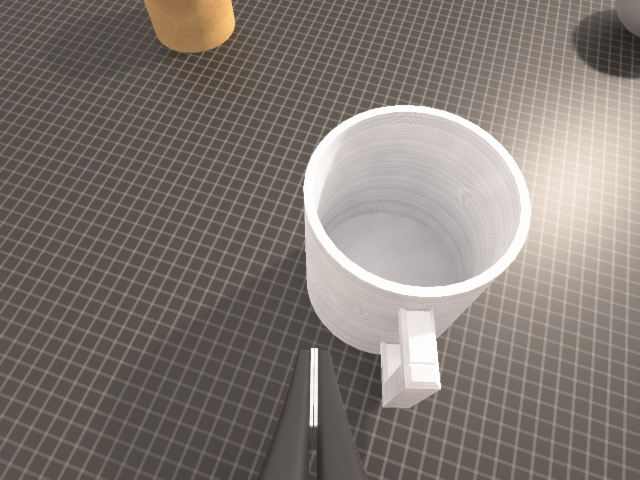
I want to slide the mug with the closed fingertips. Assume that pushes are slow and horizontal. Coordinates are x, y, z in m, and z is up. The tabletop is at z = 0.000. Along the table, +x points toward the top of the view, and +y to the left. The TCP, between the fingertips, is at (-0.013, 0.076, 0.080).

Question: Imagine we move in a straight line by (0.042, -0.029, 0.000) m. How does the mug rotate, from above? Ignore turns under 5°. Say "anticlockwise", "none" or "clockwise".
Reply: none

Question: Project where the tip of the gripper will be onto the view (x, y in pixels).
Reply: (392, 245)
